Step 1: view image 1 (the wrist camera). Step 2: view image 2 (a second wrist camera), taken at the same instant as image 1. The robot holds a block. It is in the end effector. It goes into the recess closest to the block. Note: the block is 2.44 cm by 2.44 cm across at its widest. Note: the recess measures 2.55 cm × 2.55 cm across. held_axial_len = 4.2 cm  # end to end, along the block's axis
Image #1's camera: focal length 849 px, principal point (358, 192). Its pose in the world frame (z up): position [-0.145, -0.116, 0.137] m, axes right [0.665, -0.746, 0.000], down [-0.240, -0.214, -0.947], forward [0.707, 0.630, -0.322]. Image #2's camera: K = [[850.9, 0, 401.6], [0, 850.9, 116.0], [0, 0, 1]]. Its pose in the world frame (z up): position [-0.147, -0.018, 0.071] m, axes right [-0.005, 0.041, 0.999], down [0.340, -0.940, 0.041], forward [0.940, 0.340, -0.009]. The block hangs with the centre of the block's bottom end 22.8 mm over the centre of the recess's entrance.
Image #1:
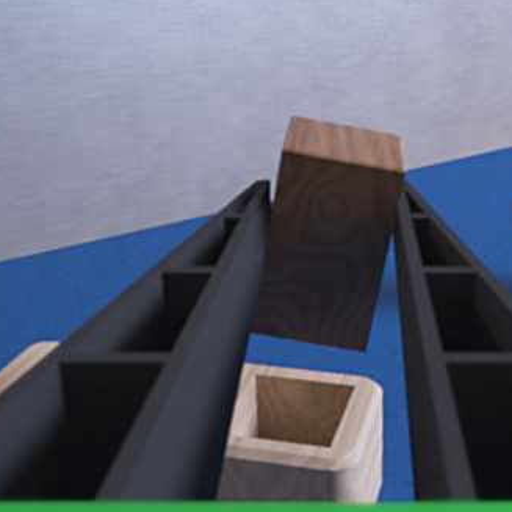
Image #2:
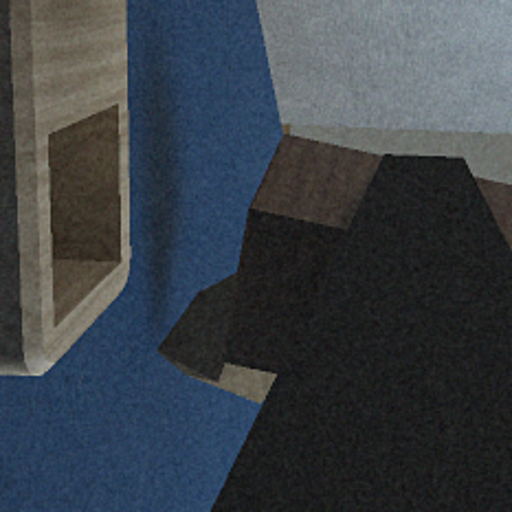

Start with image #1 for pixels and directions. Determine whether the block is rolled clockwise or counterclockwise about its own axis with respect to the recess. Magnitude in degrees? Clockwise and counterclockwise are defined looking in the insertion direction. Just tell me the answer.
12 degrees counterclockwise
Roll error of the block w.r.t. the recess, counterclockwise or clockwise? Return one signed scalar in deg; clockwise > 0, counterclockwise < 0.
-12
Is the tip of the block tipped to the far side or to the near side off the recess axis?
far side
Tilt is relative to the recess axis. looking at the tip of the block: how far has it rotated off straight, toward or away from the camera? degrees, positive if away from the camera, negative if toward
+2°
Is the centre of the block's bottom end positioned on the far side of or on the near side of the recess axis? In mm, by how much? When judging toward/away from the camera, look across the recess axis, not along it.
0.9 mm to the far side
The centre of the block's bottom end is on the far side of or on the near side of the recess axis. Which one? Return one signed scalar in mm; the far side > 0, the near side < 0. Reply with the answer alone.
0.9
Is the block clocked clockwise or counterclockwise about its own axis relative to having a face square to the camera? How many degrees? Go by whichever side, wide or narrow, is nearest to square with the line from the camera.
2 degrees counterclockwise
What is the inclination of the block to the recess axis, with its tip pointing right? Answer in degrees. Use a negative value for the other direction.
-11
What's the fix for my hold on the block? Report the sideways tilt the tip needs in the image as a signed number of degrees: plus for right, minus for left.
11°
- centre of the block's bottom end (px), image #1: (311, 316)
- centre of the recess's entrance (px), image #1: (290, 408)
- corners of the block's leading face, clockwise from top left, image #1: (265, 284), (362, 300), (363, 352), (253, 334)
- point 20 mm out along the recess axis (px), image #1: (287, 330)
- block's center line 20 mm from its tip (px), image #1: (327, 235)
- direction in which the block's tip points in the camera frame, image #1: [-0.19, 0.92, 0.34]
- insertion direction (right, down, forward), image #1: [0.00, 0.95, 0.32]
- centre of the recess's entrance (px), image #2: (89, 206)
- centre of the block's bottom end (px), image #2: (253, 241)
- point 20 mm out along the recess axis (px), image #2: (230, 212)
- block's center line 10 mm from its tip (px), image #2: (320, 256)
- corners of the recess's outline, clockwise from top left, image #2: (47, 134), (118, 103), (121, 262), (54, 328)
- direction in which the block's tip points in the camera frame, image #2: [-0.97, -0.22, -0.04]
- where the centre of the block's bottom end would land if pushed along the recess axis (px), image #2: (96, 234)
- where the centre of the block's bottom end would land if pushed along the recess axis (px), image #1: (313, 405)
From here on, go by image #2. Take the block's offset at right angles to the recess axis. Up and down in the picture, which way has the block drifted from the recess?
Down
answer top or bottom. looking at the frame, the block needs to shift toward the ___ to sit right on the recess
top
